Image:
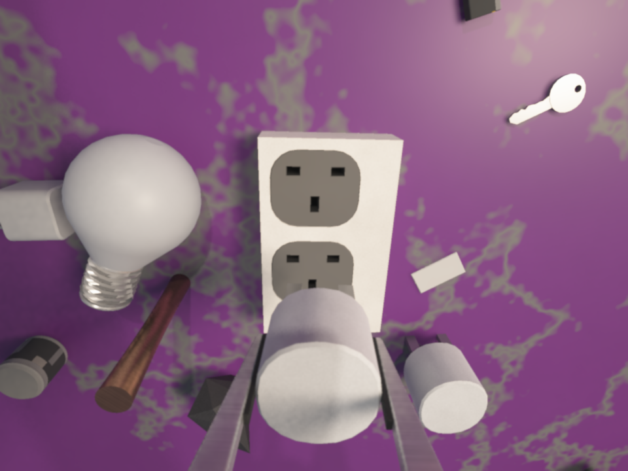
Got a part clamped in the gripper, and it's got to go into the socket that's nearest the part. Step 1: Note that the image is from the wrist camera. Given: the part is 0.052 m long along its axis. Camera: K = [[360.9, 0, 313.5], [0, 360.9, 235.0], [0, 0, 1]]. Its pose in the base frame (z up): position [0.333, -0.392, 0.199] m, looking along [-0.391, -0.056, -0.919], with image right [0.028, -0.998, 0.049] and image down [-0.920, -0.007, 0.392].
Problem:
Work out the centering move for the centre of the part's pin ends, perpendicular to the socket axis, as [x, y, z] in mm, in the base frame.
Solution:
[-6.3, 1.0, 0.0]

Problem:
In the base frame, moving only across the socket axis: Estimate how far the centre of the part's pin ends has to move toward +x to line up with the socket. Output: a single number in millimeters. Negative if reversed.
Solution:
-6.3

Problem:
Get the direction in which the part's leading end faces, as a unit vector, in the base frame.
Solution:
[-0.03, -0.07, -1.00]

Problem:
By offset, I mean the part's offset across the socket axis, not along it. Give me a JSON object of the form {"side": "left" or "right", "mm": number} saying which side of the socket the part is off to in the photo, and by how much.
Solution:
{"side": "right", "mm": 1.8}

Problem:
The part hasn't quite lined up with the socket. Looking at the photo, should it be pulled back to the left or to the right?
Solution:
It should be pulled back to the left.

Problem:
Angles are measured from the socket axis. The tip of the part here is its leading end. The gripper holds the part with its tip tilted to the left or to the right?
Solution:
The tip is tilted to the right.

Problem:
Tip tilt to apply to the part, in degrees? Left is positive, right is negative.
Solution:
+4°

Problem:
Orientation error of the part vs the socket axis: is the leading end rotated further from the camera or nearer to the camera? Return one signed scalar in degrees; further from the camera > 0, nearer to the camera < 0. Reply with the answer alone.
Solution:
+2

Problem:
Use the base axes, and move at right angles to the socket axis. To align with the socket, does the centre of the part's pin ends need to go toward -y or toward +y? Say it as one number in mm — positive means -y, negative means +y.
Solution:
-1.0

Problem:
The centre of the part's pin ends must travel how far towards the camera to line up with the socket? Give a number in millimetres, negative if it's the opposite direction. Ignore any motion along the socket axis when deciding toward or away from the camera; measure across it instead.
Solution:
-6.1

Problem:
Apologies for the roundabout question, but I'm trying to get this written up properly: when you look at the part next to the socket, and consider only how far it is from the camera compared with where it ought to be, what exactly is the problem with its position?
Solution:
It's too close to the camera

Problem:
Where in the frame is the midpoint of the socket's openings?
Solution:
[312, 274]

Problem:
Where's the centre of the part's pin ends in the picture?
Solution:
[319, 306]

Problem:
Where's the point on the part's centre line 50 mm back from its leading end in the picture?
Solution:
[318, 392]

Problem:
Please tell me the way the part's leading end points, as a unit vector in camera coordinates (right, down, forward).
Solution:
[0.02, -0.36, 0.93]

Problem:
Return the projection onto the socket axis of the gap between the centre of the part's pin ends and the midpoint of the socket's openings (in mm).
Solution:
40.5 mm

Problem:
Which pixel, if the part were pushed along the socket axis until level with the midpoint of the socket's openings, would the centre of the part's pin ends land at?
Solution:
[314, 264]
